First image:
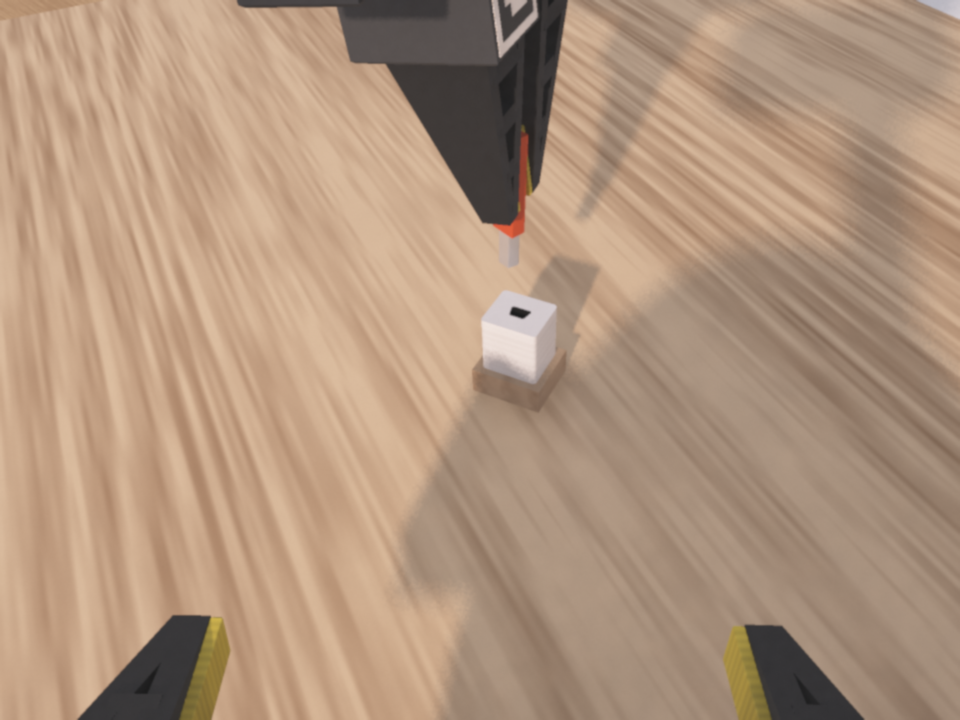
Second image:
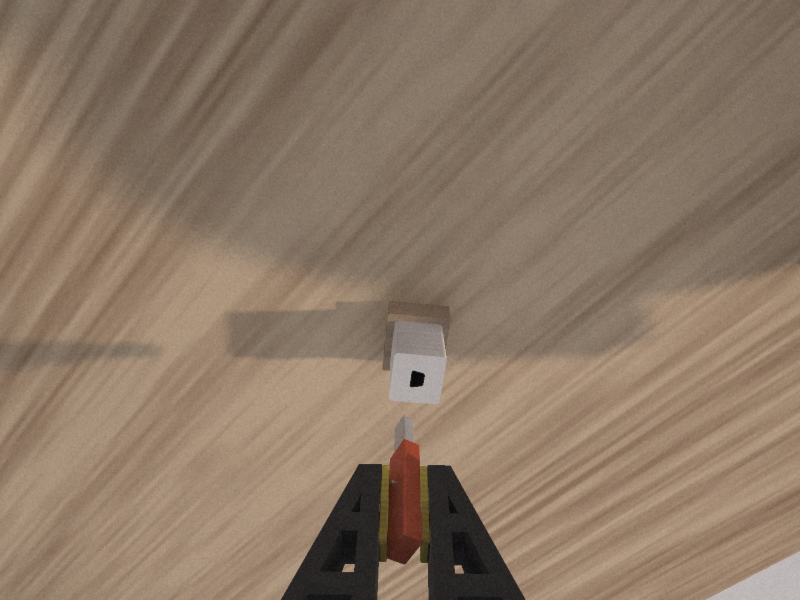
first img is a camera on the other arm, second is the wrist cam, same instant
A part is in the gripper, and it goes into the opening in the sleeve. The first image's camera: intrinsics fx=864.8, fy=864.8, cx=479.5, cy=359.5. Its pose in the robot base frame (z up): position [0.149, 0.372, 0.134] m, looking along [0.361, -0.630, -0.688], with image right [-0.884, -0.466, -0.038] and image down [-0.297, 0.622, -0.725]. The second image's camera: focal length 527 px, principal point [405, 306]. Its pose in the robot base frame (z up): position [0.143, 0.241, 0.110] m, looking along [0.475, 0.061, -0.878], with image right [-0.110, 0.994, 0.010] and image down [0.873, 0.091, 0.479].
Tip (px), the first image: [507, 262]
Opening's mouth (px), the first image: [519, 312]
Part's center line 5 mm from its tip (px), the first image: [508, 241]
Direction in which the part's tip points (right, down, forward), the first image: [0.00, 0.72, 0.69]
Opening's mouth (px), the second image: [417, 379]
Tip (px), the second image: [404, 423]
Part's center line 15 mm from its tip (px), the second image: [404, 480]
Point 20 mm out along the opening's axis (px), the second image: [420, 447]
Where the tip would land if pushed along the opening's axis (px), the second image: [404, 392]
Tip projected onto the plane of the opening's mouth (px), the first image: [508, 301]

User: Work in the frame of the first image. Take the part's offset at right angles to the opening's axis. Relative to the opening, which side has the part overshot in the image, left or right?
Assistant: Left

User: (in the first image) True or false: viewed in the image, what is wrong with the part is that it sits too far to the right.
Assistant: False

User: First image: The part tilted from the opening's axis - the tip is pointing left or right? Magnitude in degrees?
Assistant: 2 degrees left

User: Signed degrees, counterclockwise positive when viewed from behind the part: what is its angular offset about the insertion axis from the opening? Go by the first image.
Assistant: -22

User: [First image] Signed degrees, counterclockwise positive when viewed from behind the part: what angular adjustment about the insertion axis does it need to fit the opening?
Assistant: +22

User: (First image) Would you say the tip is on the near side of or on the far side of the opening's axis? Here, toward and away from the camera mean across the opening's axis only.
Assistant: Far side

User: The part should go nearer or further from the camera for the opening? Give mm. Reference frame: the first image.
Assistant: Nearer, 3.8 mm.

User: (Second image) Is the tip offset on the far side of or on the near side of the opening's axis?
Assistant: Far side

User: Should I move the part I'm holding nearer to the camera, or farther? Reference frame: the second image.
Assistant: I should move it nearer.
